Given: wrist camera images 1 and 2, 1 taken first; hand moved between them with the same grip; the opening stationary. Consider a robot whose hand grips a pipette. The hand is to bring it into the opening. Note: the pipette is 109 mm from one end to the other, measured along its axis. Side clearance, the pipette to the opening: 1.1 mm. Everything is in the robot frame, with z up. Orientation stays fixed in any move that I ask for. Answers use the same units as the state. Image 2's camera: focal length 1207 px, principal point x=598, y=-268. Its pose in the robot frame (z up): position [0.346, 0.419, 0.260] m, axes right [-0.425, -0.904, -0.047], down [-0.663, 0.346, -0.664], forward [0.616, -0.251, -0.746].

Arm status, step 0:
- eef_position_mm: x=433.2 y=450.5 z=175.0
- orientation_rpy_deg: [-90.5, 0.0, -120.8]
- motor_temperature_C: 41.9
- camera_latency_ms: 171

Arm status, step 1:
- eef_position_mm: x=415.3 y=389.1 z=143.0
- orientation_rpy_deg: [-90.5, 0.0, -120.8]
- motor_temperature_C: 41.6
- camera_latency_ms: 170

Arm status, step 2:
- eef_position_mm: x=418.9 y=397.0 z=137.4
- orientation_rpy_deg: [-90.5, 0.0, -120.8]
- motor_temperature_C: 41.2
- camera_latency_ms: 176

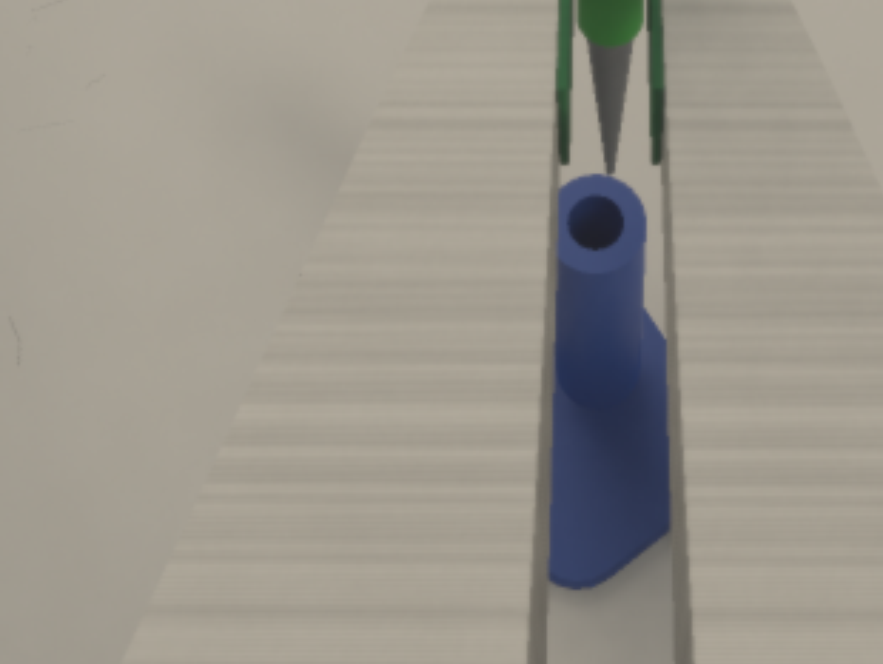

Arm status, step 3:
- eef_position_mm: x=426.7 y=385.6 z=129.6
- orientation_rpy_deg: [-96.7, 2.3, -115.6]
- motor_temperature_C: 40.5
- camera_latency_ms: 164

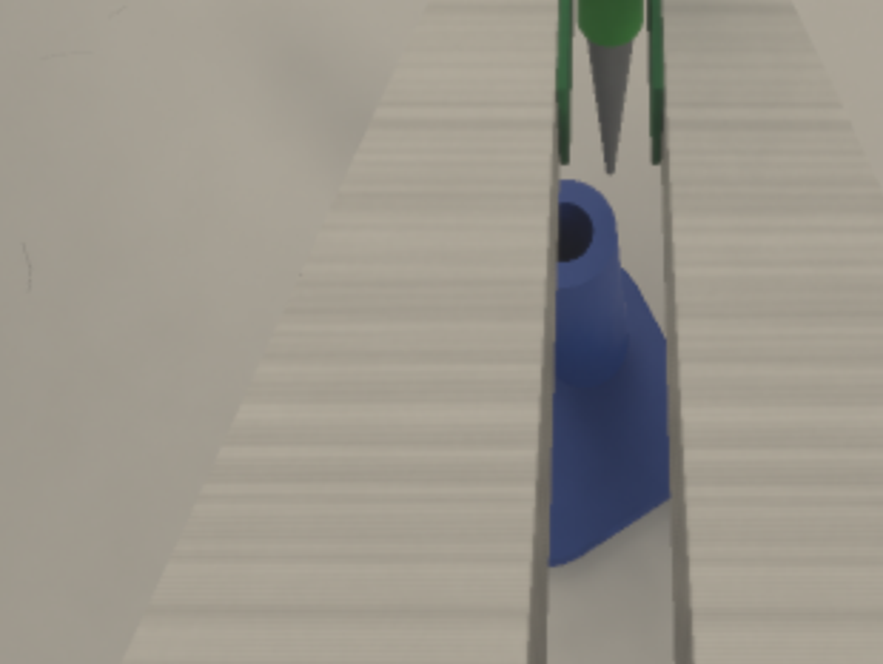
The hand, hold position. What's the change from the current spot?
x=0.0 y=0.0 z=0.0
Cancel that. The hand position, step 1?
x=415.3 y=389.1 z=143.0
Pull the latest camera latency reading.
164 ms
